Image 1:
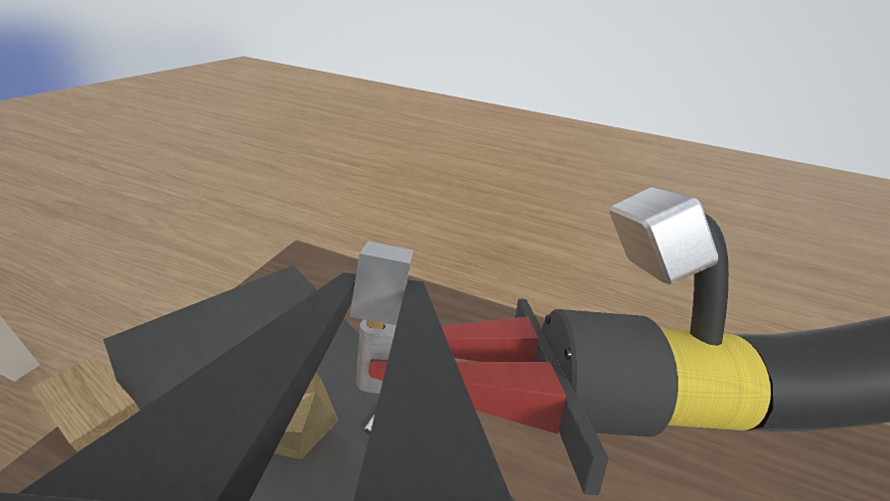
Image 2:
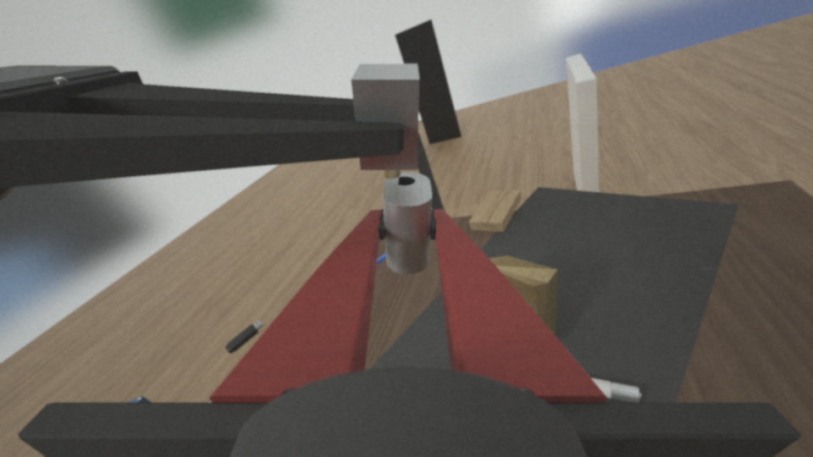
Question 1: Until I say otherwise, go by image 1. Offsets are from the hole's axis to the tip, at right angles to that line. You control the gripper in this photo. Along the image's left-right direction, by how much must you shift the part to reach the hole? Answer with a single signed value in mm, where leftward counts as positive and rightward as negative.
-0.9 mm

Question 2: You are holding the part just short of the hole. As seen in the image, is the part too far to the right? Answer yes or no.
No

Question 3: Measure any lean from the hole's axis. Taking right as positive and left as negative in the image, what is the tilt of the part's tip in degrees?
-5°

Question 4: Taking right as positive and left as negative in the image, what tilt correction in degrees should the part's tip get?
5°

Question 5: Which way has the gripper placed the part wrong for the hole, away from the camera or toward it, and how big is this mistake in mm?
Toward the camera, 5.3 mm.

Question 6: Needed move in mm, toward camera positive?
-5.3 mm
